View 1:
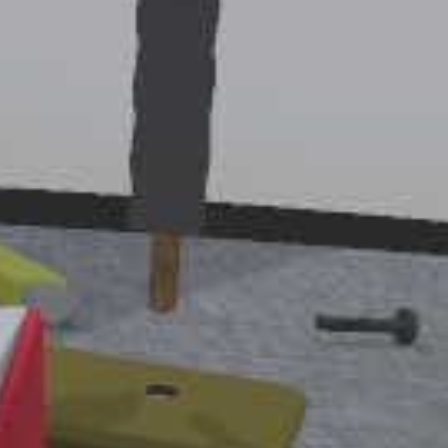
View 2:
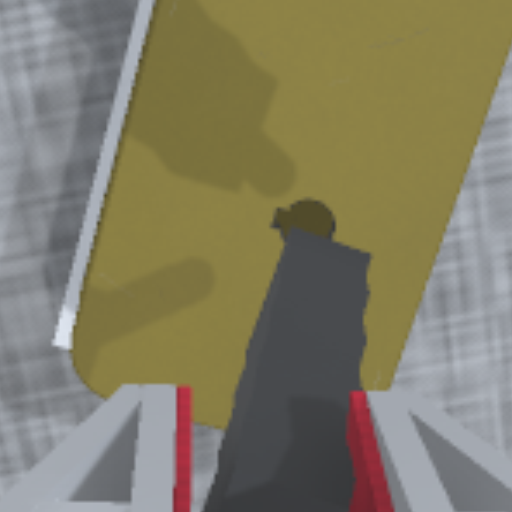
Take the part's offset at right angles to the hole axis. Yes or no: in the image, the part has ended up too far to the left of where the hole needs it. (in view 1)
Yes
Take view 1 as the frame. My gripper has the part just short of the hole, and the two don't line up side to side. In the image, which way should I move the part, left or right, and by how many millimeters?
Right, 1.3 mm
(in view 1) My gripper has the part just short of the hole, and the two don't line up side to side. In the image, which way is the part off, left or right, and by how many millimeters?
Left, 1.3 mm
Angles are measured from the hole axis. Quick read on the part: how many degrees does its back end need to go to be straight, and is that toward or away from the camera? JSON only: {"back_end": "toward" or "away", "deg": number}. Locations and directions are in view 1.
{"back_end": "away", "deg": 6}
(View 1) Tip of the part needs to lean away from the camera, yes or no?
No
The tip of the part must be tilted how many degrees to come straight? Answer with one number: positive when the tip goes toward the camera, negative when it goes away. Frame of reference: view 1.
+6°
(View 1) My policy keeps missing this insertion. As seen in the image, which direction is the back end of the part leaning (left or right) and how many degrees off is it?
Left, 3 degrees
